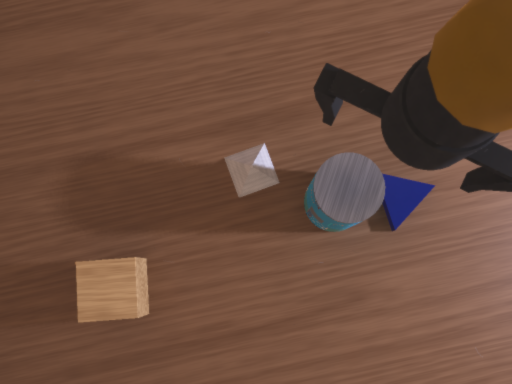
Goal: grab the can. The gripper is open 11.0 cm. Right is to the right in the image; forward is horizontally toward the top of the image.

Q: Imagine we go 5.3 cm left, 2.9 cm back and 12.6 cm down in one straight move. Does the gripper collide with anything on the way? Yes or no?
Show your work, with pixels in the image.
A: Path of the gripper's tip: [398, 149] to [316, 204]
Height above the table: 20.9 cm to 8.4 cm
Nothing is in the way.
Answer: No
